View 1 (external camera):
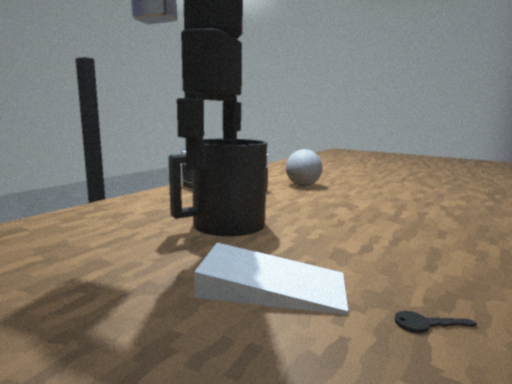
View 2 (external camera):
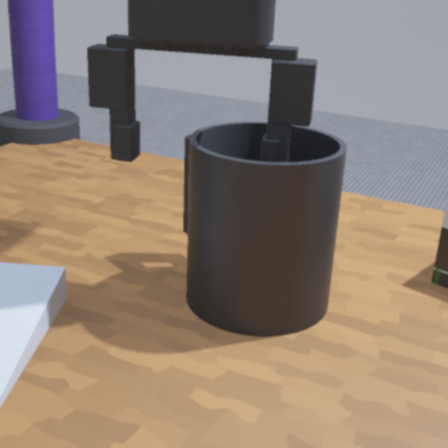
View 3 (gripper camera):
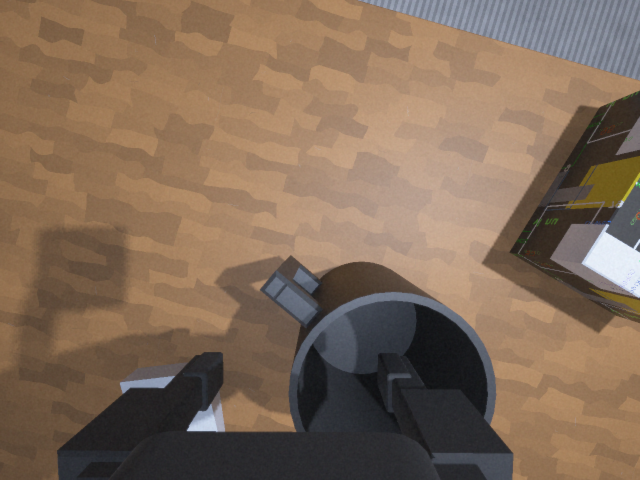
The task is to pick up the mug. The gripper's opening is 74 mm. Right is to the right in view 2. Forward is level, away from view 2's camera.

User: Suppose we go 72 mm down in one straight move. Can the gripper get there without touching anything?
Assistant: No
